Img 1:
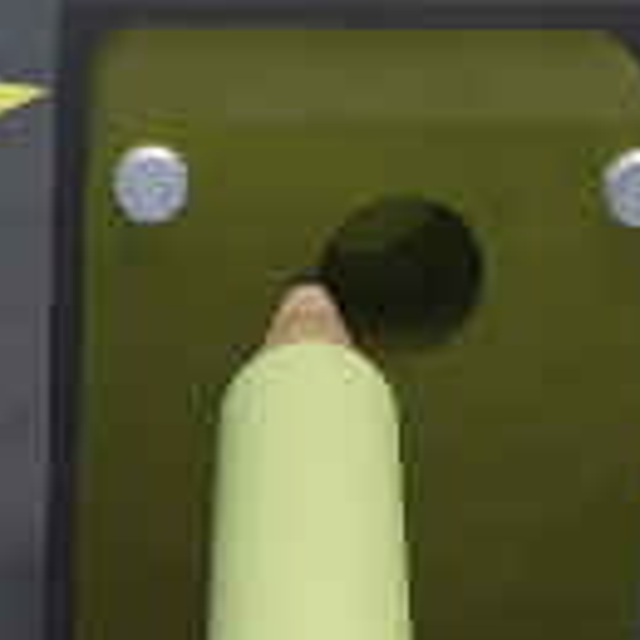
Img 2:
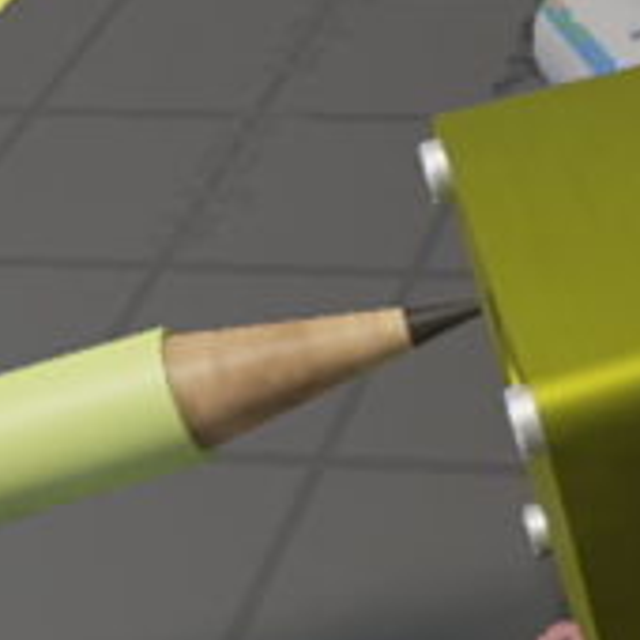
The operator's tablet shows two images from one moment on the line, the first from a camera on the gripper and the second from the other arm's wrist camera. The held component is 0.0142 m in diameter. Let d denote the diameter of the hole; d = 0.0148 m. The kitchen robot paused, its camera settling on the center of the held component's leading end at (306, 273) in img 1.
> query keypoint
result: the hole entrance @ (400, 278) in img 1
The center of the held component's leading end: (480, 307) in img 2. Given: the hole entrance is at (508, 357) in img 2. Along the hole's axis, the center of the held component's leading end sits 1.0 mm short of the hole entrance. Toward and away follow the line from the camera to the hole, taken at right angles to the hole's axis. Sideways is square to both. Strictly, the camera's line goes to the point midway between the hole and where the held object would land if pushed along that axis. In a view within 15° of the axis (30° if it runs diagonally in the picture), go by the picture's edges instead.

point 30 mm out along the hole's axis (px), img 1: (443, 397)
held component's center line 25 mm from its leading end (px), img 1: (307, 395)
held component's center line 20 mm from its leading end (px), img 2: (290, 363)
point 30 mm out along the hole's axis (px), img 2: (207, 443)
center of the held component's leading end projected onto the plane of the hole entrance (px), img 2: (489, 304)
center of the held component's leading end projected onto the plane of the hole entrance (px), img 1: (306, 270)
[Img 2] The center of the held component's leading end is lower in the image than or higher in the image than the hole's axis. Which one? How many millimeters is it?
higher, 5.7 mm
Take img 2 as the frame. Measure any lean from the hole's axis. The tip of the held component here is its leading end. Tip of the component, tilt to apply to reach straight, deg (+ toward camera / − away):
-6.5°
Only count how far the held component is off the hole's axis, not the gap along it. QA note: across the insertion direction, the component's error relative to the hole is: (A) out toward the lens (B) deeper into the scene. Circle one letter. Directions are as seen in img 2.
B
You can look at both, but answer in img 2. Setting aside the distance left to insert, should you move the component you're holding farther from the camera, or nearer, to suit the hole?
Nearer
